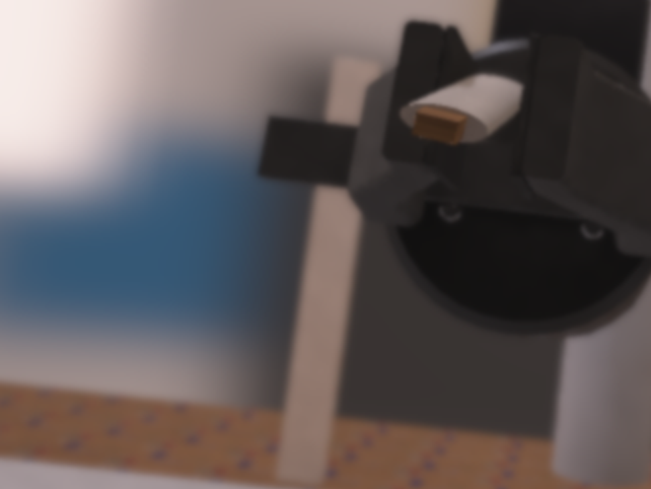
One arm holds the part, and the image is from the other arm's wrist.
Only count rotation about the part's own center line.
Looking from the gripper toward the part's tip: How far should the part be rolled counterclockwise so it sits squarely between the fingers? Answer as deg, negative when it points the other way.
-7
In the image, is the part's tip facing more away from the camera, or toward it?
toward
